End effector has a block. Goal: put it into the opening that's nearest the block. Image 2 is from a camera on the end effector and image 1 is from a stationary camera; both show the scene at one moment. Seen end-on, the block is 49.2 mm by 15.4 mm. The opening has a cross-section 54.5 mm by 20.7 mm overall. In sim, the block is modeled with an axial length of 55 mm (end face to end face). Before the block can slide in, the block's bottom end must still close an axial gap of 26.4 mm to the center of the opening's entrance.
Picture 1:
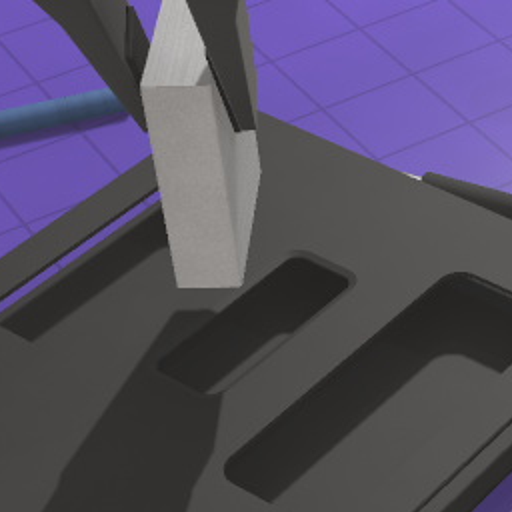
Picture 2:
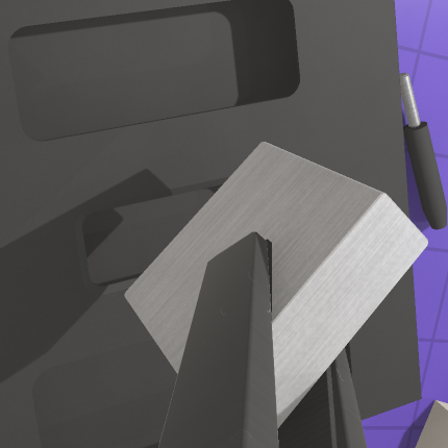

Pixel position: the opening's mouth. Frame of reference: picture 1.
(254, 320)
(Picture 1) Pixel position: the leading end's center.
(220, 227)
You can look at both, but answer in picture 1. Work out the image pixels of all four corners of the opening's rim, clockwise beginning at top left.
(149, 364), (294, 250), (355, 279), (210, 396)
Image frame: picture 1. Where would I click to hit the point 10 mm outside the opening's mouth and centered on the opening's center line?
(249, 290)
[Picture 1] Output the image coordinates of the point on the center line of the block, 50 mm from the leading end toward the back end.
(191, 47)
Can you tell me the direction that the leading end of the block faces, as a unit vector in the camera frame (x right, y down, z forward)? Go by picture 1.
[0.00, 0.73, 0.69]
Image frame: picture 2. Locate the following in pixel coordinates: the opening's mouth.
(186, 230)
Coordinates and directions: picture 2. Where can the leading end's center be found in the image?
(215, 234)
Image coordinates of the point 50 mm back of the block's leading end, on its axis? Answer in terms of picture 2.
(309, 311)
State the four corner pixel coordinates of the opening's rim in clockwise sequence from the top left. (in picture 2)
(80, 216), (273, 174), (280, 242), (92, 290)
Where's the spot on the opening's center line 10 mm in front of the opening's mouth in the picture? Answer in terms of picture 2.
(197, 241)
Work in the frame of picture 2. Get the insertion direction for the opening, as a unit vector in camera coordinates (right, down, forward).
[-0.38, -0.14, 0.91]
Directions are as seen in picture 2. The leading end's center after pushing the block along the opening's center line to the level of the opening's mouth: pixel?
(184, 205)
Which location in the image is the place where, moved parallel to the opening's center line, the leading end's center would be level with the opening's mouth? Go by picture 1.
(235, 309)
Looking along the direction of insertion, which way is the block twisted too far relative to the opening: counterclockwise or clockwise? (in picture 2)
counterclockwise
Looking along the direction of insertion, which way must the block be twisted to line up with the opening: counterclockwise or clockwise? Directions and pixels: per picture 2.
clockwise
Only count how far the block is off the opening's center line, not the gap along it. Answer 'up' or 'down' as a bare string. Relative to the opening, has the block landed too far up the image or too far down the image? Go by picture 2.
up
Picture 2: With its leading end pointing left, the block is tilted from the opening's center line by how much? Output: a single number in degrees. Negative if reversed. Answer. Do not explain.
1.7
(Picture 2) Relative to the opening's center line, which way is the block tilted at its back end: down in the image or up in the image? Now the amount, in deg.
up, 1.0 deg
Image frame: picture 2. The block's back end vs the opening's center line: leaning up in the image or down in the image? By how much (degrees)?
up, 1.0 deg
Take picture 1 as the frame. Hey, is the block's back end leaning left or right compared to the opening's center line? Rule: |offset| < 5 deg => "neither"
neither
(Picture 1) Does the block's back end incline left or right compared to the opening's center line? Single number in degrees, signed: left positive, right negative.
-0.8
